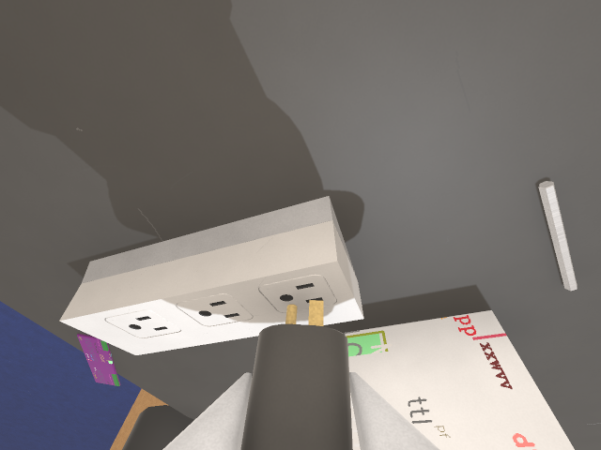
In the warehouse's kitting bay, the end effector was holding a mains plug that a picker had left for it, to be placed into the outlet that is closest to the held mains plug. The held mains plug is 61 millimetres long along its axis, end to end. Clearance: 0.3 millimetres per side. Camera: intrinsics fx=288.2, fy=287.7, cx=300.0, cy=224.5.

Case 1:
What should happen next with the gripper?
Tilt the mains plug's rear end 4° right, pivoting on its tip. Turn it 20° counterclockwise, as seen from its rear end. Move the mains plug 2.7 mm left and 8.8 mm closer to the camera. Then guide it straight in.
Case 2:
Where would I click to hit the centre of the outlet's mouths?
(298, 295)
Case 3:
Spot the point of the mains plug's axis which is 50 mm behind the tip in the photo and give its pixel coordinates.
(297, 440)
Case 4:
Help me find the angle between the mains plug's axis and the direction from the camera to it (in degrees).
64°
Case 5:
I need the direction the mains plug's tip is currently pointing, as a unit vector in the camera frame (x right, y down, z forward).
[0.06, -0.74, 0.67]
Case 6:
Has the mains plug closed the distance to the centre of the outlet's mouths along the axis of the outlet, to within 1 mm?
Yes
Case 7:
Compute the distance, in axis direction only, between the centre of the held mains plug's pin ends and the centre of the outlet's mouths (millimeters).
0.7 mm
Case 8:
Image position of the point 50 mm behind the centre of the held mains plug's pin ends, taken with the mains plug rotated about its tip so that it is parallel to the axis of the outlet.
(307, 440)
